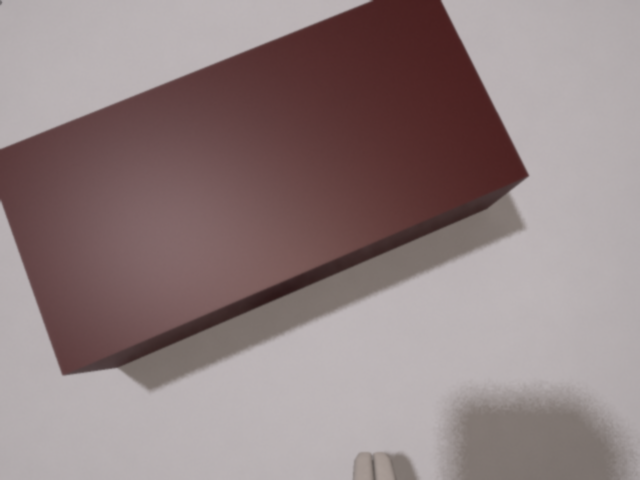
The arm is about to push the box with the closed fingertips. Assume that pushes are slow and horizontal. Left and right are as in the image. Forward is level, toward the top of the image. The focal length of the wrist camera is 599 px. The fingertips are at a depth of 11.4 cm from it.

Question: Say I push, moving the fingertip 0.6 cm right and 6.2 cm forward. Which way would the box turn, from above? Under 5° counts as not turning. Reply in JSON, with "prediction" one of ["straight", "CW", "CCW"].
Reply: {"prediction": "CCW"}
